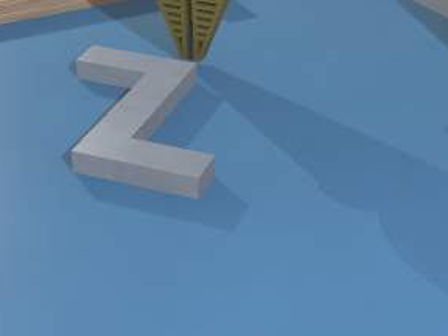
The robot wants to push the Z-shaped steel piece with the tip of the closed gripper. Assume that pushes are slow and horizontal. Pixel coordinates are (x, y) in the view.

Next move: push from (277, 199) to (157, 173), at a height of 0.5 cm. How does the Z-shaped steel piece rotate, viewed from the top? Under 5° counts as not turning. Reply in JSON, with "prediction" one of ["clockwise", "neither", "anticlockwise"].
{"prediction": "clockwise"}
